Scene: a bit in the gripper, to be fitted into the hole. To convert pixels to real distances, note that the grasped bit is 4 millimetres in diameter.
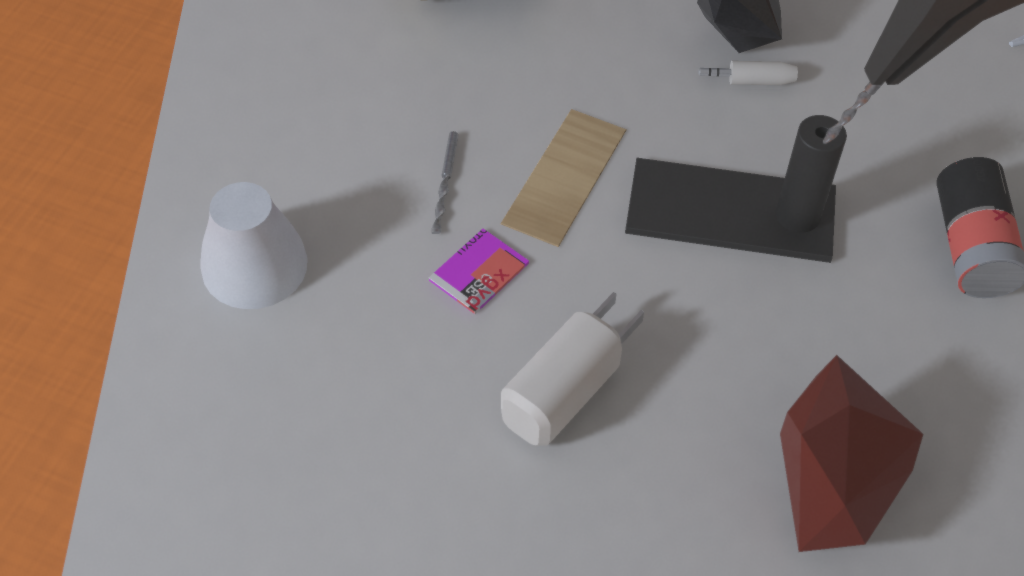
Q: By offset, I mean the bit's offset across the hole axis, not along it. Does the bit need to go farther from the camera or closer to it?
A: Farther from the camera, by 8 mm.
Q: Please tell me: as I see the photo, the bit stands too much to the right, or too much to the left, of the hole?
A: Too much to the right
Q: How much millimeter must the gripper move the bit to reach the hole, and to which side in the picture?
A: 2 mm to the left
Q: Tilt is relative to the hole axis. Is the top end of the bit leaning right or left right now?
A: Right
